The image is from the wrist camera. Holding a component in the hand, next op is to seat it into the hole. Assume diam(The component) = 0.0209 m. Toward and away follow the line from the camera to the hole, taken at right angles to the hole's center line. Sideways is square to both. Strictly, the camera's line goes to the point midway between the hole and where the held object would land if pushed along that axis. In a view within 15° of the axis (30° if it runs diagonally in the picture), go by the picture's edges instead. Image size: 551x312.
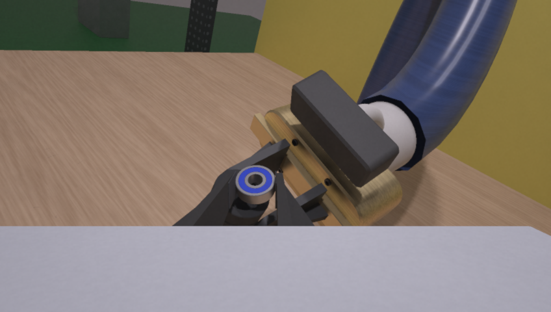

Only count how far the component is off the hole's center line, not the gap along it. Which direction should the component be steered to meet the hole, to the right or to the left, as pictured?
It should be steered to the left.
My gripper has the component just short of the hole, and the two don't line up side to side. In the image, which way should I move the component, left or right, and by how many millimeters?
Left, 5 mm
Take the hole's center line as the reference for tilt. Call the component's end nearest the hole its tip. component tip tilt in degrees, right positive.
21
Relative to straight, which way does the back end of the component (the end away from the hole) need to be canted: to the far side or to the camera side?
Far side
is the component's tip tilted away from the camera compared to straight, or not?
yes
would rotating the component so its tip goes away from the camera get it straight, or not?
no
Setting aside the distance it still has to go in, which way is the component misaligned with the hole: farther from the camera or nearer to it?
Farther
